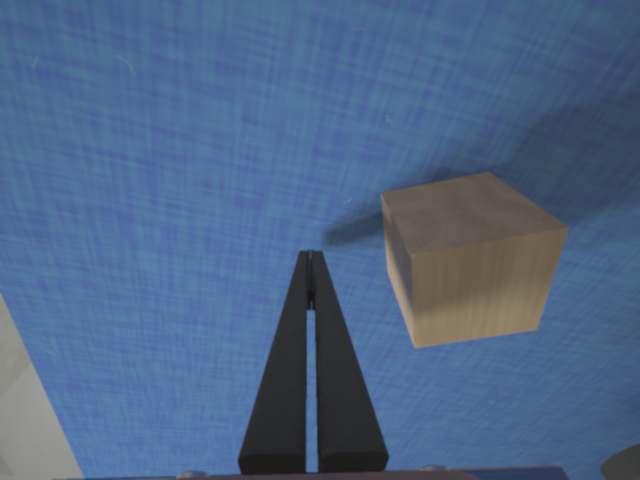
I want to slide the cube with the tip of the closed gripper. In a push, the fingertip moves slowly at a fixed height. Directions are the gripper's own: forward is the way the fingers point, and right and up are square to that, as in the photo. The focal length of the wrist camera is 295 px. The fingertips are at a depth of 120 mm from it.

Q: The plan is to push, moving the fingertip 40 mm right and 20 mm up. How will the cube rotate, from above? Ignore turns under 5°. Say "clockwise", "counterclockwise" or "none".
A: clockwise

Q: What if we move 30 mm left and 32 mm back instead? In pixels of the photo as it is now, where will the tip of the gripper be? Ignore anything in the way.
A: [213, 319]

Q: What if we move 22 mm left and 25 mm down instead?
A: [260, 303]

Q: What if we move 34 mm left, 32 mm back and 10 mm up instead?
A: [195, 294]
